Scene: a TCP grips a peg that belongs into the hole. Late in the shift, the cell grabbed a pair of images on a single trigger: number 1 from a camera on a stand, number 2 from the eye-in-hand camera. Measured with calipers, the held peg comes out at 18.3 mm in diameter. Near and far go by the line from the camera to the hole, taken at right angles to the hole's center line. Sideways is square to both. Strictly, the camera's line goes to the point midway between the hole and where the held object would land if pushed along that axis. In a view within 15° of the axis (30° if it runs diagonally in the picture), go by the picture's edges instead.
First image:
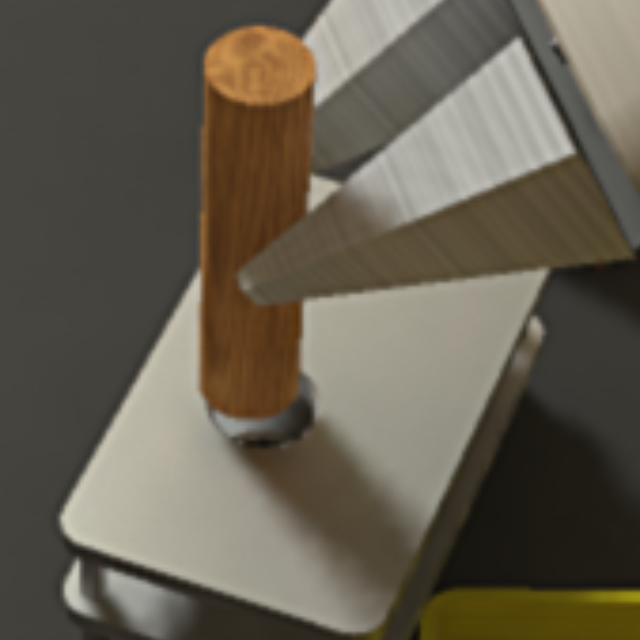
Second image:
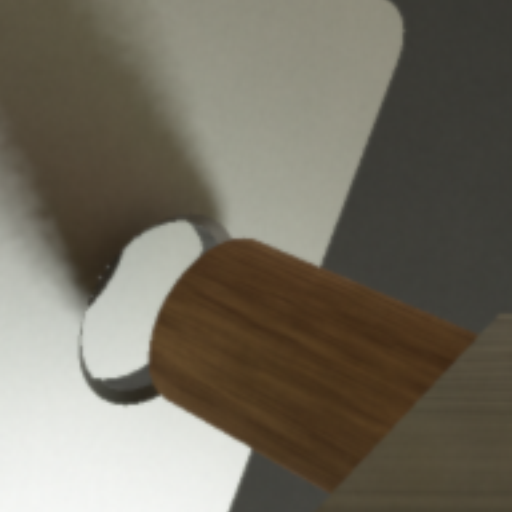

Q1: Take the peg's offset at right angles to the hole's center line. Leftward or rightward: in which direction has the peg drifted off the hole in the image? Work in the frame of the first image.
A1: Leftward

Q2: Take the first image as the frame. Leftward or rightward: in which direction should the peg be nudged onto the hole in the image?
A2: Rightward
